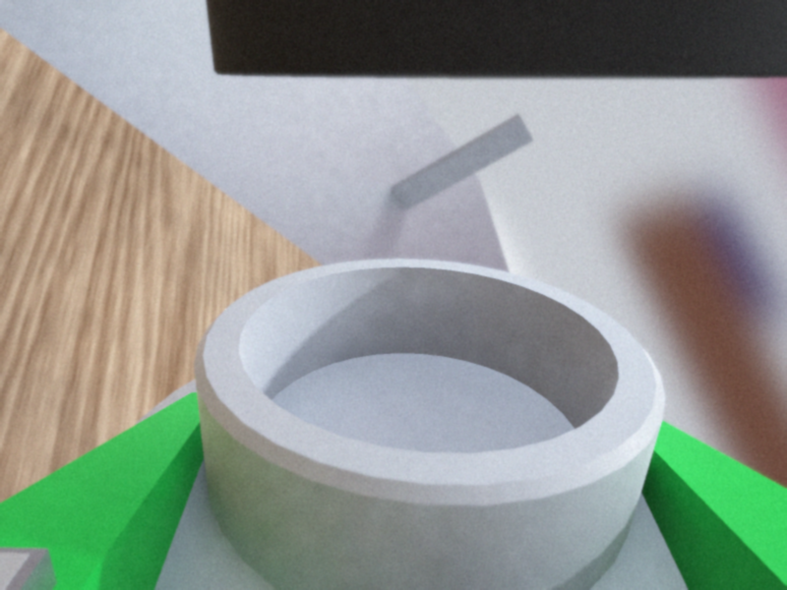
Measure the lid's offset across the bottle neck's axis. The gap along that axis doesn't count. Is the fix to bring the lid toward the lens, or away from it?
Toward the lens, 3.5 mm.

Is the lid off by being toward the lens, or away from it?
Away from the lens, 3.5 mm.

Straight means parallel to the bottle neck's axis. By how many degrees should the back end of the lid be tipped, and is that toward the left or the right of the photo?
3°, toward the right.

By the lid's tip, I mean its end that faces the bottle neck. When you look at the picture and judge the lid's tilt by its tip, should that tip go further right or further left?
The tip should go further left.

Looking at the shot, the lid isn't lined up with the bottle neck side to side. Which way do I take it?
Left
